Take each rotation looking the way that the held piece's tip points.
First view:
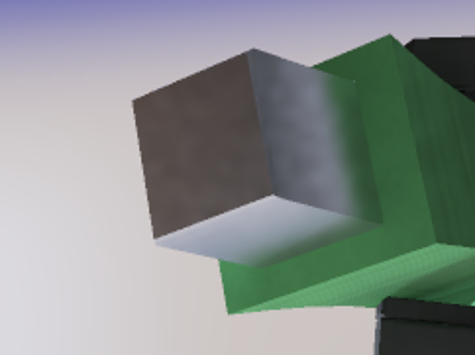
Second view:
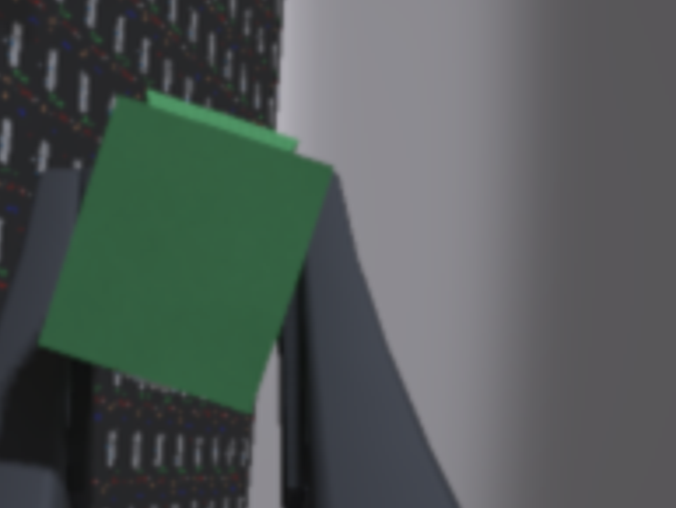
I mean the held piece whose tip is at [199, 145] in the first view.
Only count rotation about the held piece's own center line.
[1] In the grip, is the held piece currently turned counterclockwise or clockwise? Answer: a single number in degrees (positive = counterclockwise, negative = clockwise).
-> -18
